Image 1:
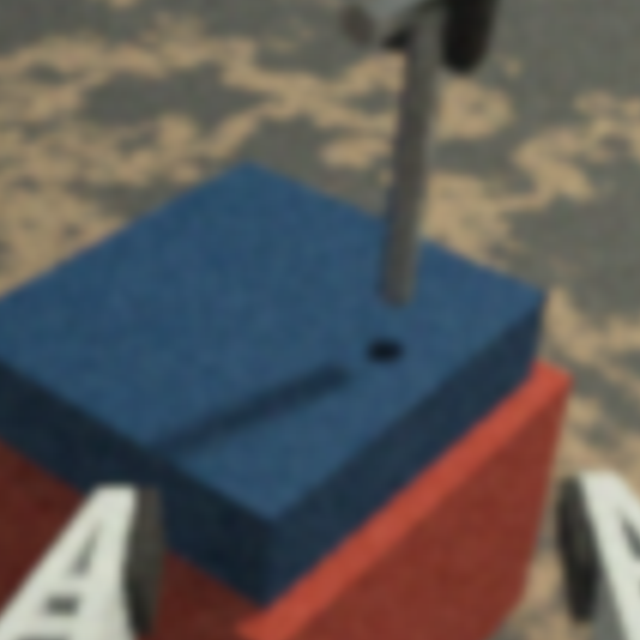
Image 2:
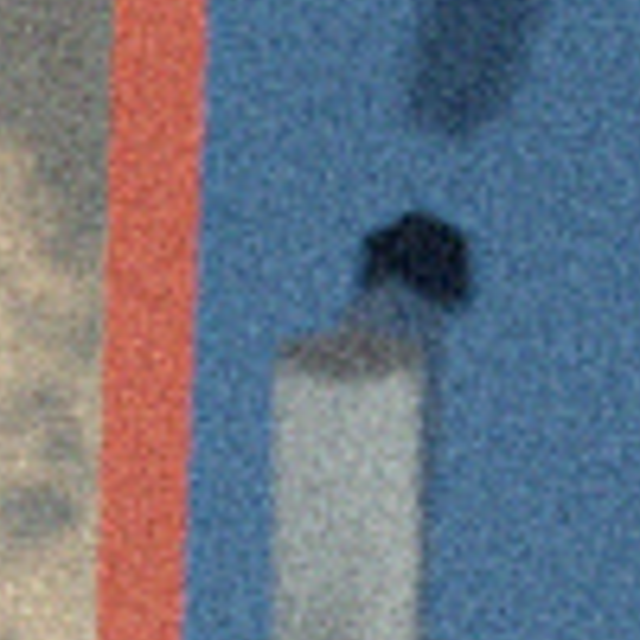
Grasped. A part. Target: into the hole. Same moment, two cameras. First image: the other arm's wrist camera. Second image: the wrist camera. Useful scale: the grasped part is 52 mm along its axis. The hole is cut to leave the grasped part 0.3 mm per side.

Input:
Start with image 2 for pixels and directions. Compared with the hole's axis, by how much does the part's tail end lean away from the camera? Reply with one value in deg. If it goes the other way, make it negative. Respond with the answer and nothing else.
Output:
-2
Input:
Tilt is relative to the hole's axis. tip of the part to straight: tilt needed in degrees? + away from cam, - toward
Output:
-2°
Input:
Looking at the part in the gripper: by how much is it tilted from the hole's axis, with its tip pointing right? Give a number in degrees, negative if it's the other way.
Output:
2
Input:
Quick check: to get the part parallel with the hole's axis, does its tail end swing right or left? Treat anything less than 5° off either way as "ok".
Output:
ok
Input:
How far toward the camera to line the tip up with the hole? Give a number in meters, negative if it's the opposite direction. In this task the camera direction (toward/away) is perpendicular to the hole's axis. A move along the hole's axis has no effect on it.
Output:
-0.0007
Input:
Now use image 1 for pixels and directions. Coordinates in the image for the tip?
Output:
(393, 298)
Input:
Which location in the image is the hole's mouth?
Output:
(382, 349)
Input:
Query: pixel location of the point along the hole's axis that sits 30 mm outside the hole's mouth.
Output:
(401, 173)
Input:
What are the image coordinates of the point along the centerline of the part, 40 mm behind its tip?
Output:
(427, 49)
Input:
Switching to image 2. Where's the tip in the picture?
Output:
(393, 334)
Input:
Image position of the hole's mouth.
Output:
(418, 269)
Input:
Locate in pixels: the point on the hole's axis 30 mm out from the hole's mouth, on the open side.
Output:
(427, 522)
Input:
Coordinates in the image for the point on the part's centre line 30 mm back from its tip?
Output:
(367, 591)
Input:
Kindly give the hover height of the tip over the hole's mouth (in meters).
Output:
0.0103 m
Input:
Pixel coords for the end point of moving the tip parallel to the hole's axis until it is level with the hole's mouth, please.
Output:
(391, 255)
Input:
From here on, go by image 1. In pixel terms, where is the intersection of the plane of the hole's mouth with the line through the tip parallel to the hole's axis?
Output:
(386, 355)
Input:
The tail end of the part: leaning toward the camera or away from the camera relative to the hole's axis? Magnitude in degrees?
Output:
Toward, 3°
